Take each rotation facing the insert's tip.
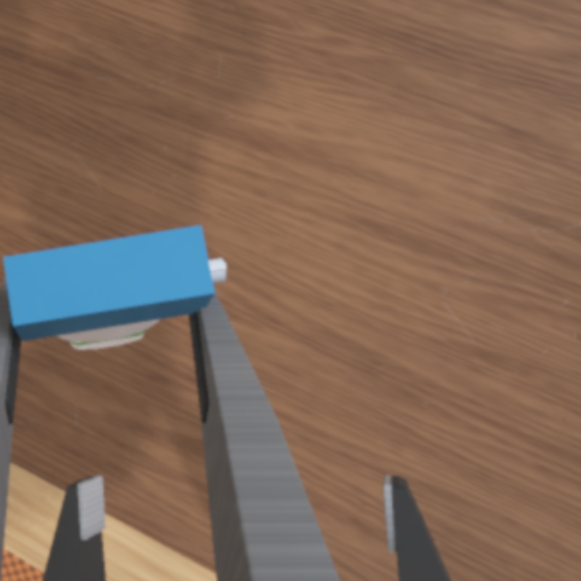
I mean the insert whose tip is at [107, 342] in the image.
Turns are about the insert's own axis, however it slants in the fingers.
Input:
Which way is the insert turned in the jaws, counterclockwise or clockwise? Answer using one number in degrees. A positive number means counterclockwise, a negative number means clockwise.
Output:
-9
